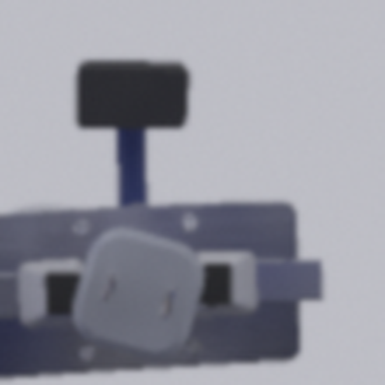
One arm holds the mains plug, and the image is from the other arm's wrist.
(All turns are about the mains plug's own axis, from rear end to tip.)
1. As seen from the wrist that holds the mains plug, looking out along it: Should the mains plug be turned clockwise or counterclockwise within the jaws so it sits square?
clockwise
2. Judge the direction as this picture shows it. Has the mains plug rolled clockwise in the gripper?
yes
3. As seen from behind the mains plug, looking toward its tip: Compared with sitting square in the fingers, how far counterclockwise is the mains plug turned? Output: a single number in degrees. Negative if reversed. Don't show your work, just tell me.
19
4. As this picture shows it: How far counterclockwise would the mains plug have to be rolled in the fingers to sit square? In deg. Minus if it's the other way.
19
